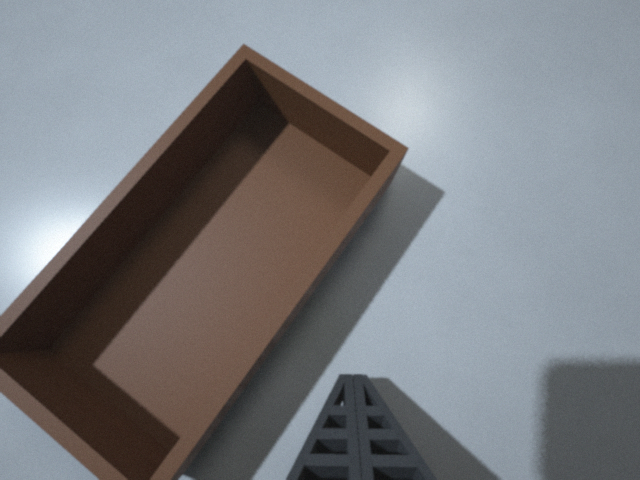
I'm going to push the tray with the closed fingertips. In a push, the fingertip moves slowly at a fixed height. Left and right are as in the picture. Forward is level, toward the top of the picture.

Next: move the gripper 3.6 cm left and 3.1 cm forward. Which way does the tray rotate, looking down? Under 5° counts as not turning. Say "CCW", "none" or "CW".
none

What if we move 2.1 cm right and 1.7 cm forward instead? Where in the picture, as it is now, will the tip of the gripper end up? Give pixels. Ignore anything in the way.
[418, 326]

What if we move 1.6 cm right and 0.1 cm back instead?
[404, 387]

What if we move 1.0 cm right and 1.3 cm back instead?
[388, 431]

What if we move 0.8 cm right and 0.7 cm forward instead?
[378, 359]
